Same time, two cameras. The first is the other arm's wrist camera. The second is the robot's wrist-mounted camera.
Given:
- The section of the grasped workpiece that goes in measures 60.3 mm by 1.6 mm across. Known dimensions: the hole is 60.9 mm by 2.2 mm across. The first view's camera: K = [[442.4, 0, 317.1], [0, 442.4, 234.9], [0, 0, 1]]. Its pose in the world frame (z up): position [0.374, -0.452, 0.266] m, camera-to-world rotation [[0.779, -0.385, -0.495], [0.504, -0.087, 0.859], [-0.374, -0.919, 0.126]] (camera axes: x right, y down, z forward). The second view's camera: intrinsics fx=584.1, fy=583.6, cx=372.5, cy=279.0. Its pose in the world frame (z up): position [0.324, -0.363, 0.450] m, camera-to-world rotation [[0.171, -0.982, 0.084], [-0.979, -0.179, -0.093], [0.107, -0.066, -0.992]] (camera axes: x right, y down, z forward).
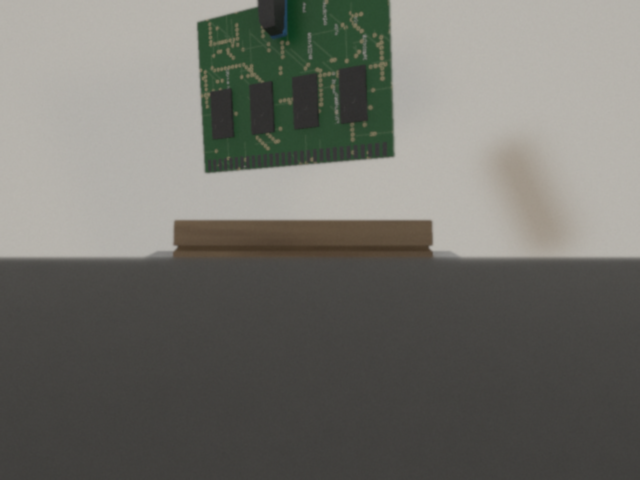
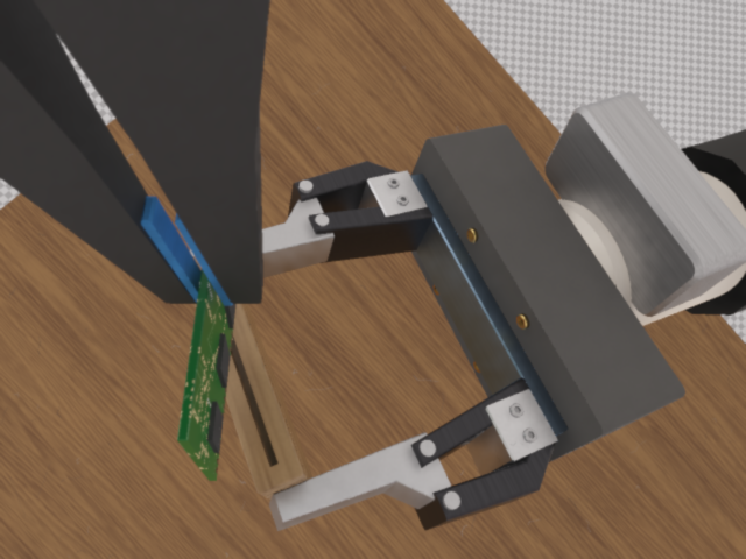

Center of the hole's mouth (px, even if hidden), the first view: [303, 222]
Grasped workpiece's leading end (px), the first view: [291, 165]
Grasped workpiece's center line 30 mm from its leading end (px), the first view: [286, 60]
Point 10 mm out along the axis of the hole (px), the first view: [303, 187]
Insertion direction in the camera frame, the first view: [0.00, 1.00, -0.09]
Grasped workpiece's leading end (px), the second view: [227, 351]
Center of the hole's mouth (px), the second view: [236, 358]
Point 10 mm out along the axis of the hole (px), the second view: [228, 347]
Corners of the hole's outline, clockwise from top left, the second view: [201, 269], [208, 266], [277, 462], [269, 465]
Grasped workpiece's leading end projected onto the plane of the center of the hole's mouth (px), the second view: [241, 370]
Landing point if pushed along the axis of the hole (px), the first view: [291, 222]

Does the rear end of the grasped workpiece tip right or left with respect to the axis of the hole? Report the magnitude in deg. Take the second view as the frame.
Right, 8°

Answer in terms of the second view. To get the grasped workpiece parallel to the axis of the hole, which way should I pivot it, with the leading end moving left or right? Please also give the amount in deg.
Right, 8°

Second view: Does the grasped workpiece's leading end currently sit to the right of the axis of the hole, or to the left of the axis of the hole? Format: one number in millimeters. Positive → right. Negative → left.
1.5

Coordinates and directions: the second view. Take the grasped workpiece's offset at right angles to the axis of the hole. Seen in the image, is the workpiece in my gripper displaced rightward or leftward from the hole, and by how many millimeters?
Rightward, 1.5 mm

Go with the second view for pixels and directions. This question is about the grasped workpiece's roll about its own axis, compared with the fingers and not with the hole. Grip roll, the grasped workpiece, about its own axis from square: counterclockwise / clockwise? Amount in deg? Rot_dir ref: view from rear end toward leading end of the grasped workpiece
0°

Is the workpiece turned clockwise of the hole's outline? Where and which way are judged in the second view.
Yes.

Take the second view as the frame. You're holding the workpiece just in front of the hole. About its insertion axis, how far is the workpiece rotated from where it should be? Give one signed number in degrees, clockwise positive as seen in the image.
+24°

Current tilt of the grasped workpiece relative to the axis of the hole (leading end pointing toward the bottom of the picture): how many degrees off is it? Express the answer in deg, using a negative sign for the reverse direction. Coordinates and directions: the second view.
1

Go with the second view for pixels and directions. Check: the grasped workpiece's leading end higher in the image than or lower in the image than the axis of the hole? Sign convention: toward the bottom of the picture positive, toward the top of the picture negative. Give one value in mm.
3.3
